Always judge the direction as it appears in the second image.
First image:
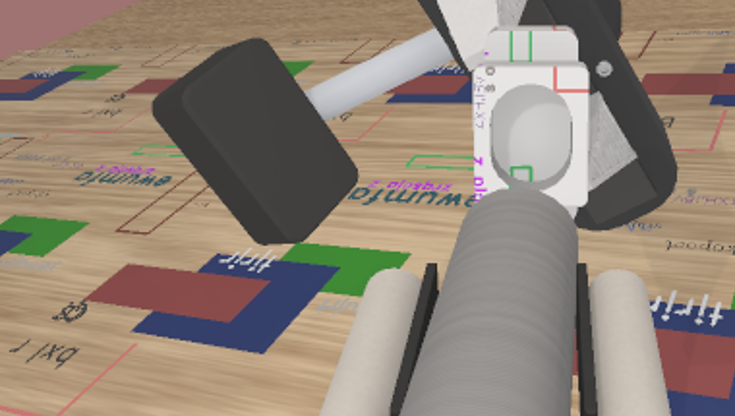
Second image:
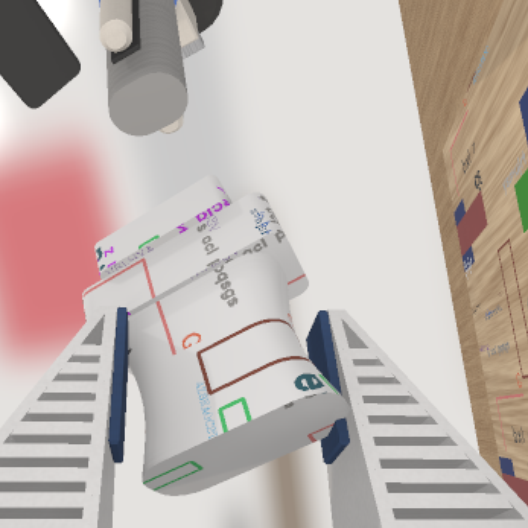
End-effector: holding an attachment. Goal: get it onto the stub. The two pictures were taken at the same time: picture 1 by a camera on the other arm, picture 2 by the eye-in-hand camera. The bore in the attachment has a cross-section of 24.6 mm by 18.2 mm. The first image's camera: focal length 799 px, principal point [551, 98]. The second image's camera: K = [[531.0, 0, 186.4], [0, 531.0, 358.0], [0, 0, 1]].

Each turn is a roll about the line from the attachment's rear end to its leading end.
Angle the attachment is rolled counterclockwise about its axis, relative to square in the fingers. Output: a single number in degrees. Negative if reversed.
30
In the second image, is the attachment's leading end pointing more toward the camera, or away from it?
away
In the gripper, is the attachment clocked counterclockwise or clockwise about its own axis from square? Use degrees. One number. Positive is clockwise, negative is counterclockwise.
-30
